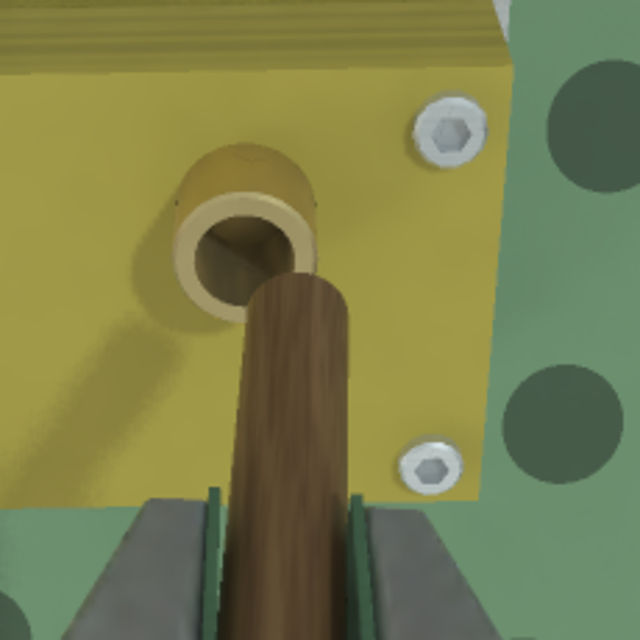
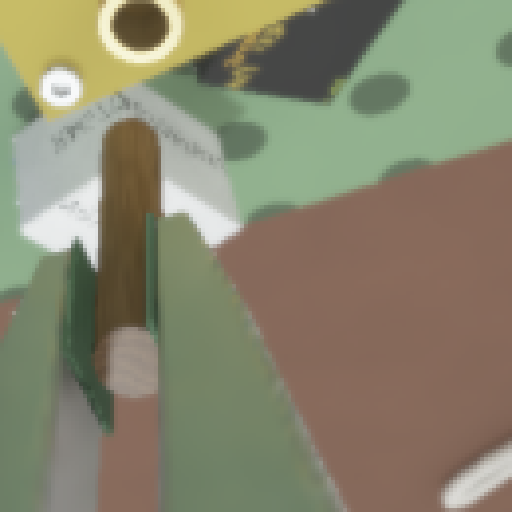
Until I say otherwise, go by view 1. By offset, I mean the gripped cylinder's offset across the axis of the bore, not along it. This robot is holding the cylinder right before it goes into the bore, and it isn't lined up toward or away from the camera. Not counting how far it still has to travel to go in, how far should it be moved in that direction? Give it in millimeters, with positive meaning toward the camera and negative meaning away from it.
-6 mm
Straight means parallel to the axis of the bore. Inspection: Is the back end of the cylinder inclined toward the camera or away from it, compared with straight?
The back end is inclined 2° away from the camera.
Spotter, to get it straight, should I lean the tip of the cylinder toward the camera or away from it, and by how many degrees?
Away from the camera, 2°
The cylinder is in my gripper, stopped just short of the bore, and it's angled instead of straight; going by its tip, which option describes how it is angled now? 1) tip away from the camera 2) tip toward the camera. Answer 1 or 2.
2
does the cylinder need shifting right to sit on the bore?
no
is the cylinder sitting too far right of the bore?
yes
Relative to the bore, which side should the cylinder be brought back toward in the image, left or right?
Left
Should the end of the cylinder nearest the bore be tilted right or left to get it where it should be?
left
